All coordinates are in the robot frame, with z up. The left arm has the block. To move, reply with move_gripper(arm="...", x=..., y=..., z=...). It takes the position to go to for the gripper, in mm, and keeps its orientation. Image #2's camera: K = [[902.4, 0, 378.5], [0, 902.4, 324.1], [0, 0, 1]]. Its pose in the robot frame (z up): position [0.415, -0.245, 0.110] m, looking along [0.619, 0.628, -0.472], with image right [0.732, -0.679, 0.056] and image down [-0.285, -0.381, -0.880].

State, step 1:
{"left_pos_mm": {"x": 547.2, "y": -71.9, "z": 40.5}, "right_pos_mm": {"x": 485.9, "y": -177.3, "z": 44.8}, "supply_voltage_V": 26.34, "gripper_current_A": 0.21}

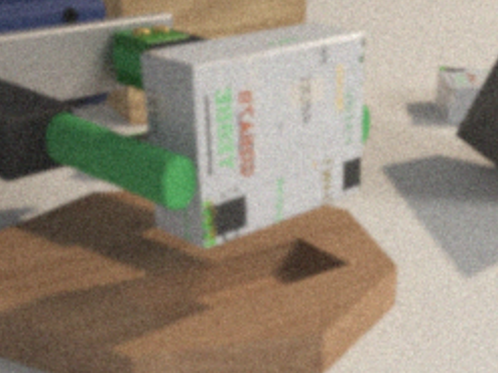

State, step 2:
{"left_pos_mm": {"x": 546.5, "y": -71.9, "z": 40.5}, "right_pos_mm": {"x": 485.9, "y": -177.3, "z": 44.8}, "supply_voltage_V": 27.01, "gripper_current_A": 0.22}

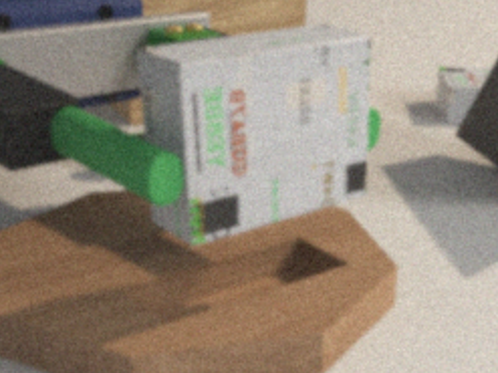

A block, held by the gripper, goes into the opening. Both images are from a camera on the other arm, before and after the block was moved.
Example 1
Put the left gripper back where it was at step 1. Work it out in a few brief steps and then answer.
Now at {"x": 546.5, "y": -71.9, "z": 40.5}
Move by {"x": 0.7, "y": 0.0, "z": 0.0}
x: 546.5 + 0.7 = 547.2
y: -71.9 + 0.0 = -71.9
z: 40.5 + 0.0 = 40.5
Answer: move_gripper(arm="left", x=547.2, y=-71.9, z=40.5)
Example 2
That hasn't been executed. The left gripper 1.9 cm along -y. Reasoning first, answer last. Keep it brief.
Now at {"x": 546.5, "y": -71.9, "z": 40.5}
Move by {"x": 0.0, "y": -19.0, "z": 0.0}
x: 546.5 + 0.0 = 546.5
y: -71.9 - 19.0 = -90.9
z: 40.5 + 0.0 = 40.5
Answer: move_gripper(arm="left", x=546.5, y=-90.9, z=40.5)
